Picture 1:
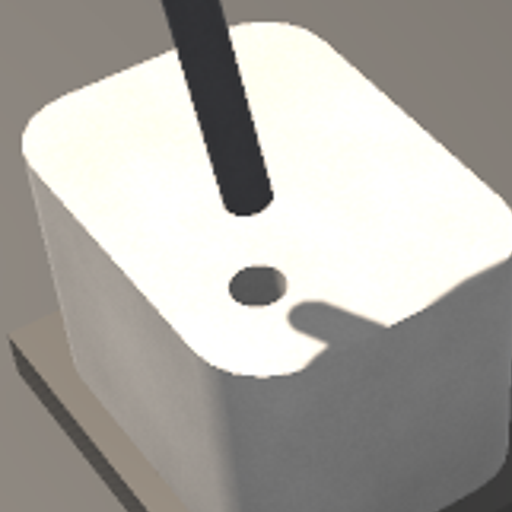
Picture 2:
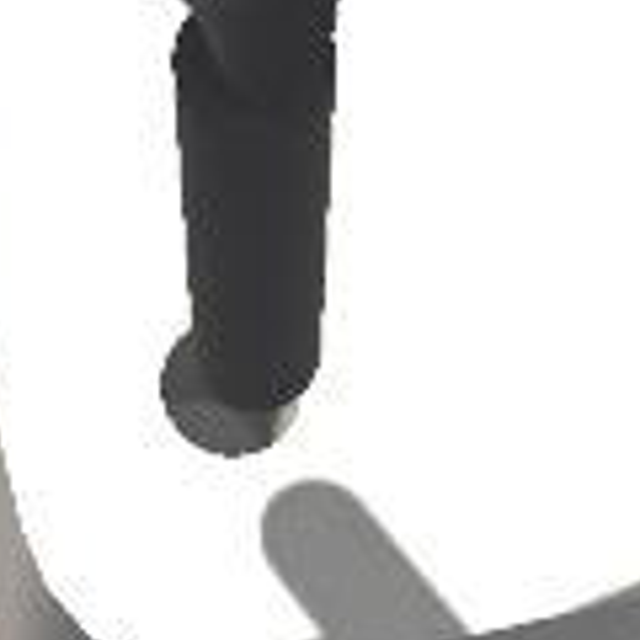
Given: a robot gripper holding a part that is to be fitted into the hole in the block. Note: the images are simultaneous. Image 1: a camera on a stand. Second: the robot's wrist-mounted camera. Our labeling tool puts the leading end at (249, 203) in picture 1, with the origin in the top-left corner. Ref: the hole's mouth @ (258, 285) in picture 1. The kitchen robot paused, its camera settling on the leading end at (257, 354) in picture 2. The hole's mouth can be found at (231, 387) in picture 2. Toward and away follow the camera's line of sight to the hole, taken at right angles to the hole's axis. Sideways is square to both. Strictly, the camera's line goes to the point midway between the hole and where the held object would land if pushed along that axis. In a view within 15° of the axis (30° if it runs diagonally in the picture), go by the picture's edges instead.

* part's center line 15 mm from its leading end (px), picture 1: (221, 106)
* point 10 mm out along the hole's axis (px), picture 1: (251, 230)
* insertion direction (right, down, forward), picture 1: [0.01, 0.62, 0.78]
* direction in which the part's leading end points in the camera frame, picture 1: [0.15, 0.64, 0.76]
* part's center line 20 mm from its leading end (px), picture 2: (255, 195)
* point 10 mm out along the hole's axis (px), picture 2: (251, 338)
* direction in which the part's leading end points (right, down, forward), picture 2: [0.00, 0.18, 0.98]
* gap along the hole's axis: 17 mm
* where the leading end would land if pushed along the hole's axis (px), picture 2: (221, 437)
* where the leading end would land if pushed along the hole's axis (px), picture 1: (260, 300)

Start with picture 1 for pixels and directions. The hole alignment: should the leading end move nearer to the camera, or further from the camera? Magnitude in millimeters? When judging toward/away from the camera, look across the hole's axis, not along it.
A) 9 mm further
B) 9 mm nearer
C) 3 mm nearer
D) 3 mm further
D

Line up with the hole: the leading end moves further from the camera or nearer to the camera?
further

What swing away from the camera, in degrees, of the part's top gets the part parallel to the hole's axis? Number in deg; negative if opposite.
-3

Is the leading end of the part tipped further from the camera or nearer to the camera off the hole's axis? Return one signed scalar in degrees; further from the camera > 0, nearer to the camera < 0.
-3

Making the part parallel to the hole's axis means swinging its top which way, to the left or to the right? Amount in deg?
8° right

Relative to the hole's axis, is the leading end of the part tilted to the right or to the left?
right

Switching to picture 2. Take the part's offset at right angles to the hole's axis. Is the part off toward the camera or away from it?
toward

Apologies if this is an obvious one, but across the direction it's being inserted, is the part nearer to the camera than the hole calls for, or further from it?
nearer
